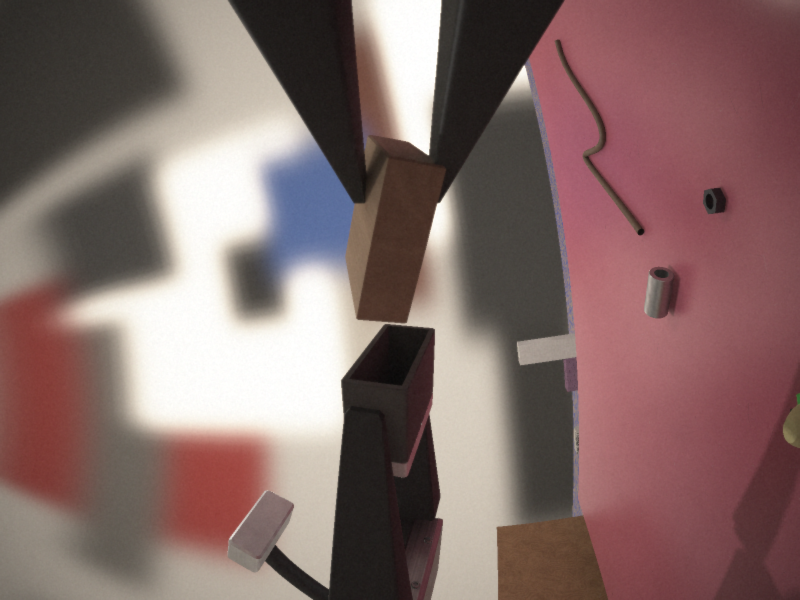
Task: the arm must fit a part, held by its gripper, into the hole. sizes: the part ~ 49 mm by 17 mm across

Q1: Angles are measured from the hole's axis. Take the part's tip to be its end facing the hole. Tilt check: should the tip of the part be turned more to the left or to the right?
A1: right
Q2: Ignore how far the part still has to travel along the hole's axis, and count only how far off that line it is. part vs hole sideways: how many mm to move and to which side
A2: 8.2 mm, right
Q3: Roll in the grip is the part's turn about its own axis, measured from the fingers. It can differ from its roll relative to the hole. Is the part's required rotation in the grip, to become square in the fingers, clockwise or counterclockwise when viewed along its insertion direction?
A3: Clockwise
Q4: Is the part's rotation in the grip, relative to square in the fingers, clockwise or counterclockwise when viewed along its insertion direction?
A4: Counterclockwise
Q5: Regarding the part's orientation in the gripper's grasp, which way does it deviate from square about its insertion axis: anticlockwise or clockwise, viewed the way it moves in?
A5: Anticlockwise
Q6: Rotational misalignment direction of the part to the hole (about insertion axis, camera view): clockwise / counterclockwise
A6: counterclockwise
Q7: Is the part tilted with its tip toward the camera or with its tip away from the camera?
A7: It's tilted 10.3° with its tip away from the camera.
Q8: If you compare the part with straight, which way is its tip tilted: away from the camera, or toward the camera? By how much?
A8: Away from the camera, 10.3 degrees
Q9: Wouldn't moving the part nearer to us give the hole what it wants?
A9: Yes
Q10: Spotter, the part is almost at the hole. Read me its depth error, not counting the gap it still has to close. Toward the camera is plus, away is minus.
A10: -2.1 mm
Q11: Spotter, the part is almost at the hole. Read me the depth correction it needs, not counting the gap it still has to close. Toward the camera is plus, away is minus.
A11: +2.1 mm
